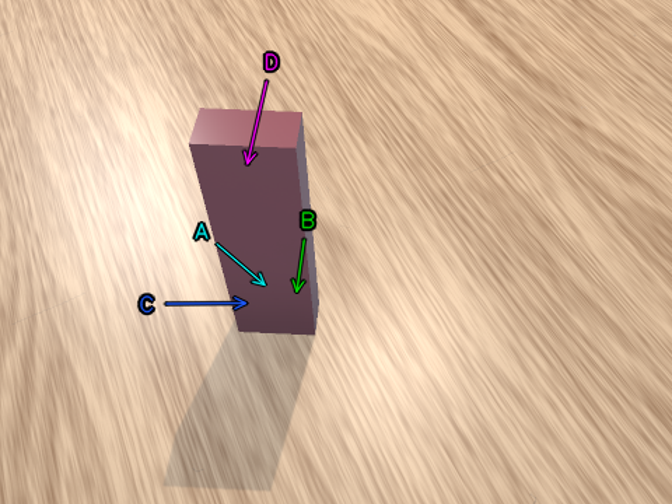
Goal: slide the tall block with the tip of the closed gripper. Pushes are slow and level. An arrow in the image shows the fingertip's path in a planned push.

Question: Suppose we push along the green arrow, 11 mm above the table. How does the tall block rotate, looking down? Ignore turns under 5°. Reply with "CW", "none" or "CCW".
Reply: CW
